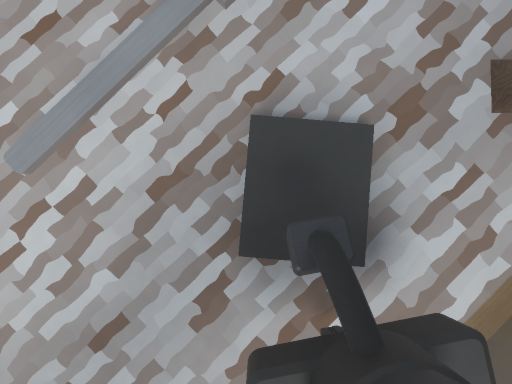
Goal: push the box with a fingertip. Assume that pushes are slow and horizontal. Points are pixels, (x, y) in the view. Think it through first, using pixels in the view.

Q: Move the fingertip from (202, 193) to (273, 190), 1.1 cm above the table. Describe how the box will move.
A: Center of mass: (305, 190)
Looking along the push, its line passes 0.1 cm left of the center of mass.
That leaves almost no lever to turn it.
Answer: It slides along with almost no turn.
